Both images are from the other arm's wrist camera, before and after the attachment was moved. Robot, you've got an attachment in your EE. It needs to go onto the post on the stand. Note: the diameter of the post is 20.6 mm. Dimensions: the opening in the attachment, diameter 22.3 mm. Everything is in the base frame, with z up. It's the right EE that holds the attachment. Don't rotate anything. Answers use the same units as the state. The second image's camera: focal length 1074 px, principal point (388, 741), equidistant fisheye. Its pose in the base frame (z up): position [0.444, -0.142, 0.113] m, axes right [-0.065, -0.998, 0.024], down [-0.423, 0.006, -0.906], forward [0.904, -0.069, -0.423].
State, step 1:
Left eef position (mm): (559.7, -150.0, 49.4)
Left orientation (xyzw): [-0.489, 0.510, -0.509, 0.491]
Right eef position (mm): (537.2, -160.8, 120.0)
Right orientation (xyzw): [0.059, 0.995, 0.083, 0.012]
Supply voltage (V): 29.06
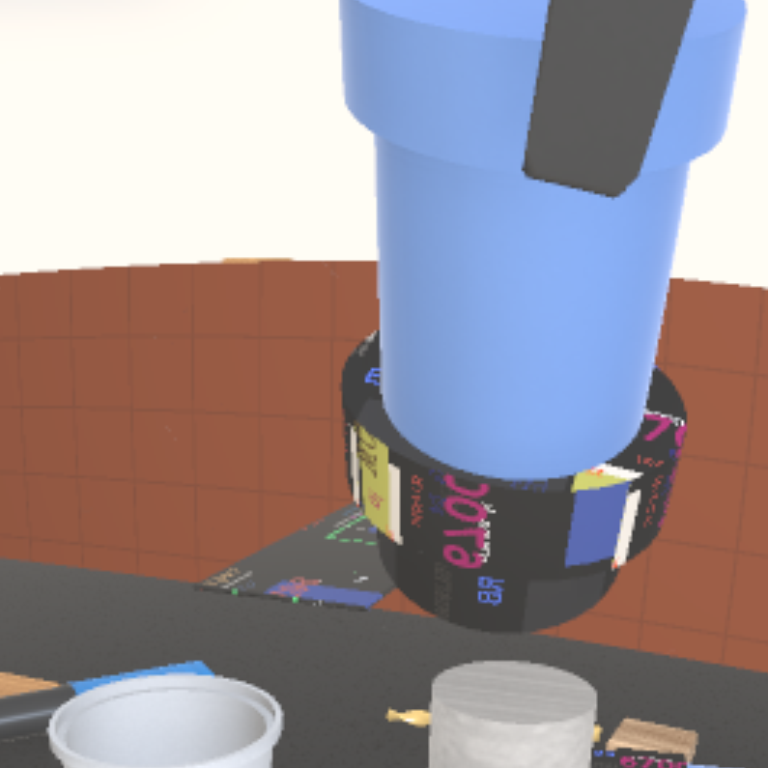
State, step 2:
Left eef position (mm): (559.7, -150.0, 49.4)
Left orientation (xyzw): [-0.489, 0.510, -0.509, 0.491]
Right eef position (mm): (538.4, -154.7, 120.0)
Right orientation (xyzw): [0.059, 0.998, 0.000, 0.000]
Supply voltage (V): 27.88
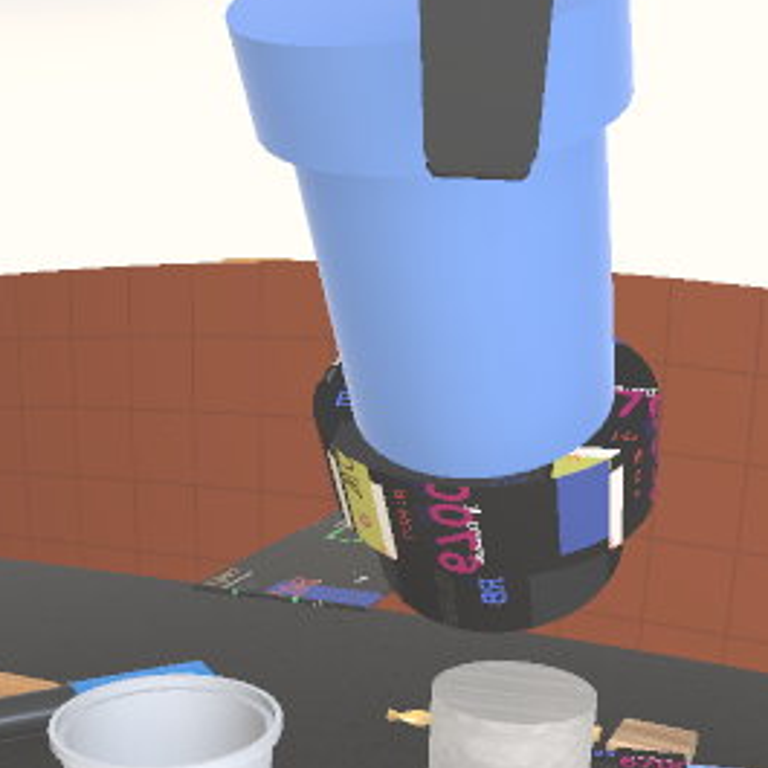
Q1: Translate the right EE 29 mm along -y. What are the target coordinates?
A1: (538.4, -183.7, 120.0)

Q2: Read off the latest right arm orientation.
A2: [0.059, 0.998, 0.000, 0.000]
